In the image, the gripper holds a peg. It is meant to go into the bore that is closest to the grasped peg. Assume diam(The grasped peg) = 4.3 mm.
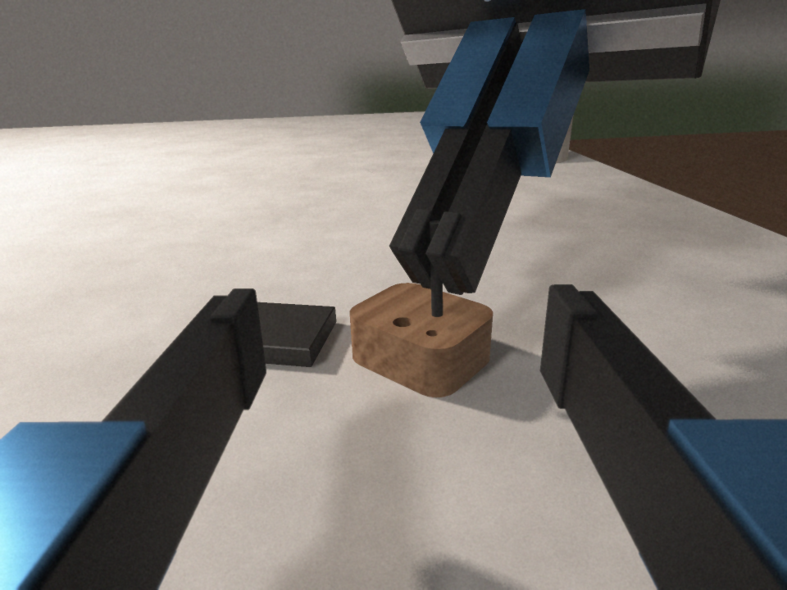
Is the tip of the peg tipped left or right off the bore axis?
right
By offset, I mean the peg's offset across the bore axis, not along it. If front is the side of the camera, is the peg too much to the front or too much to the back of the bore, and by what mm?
Too much to the front, 2.0 mm.
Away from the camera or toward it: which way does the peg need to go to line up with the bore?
away
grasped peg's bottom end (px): (437, 314)
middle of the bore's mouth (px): (432, 333)
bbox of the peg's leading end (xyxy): [431, 312, 443, 317]
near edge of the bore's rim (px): (432, 336)
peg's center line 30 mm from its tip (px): (436, 238)
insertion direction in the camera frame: [0.03, 0.90, 0.43]
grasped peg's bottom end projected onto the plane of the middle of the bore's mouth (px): (436, 335)
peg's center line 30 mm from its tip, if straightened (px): (438, 239)
